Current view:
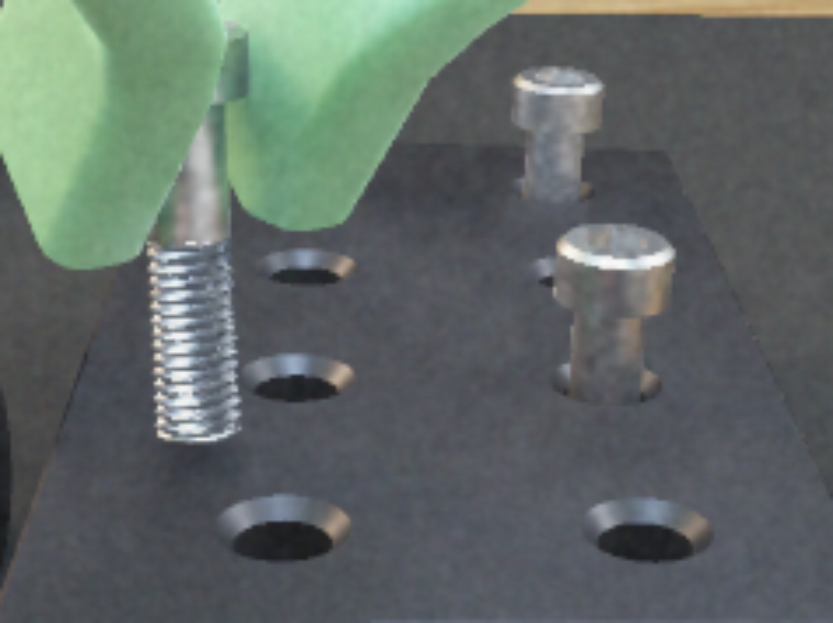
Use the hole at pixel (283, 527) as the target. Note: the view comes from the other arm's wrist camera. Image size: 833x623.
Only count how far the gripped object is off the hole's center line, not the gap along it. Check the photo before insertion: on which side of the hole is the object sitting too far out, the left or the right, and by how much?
The left, 5.8 mm
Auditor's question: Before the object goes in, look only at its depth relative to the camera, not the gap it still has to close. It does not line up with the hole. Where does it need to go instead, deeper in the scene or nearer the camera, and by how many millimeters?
Nearer the camera, 11.6 mm
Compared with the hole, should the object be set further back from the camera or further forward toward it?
Further forward
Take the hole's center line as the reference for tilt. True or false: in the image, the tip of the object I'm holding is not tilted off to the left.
True
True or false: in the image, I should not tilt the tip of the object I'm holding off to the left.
False
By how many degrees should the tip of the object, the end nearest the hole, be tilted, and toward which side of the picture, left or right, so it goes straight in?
3° to the left
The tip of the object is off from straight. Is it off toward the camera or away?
toward
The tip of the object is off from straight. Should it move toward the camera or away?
away
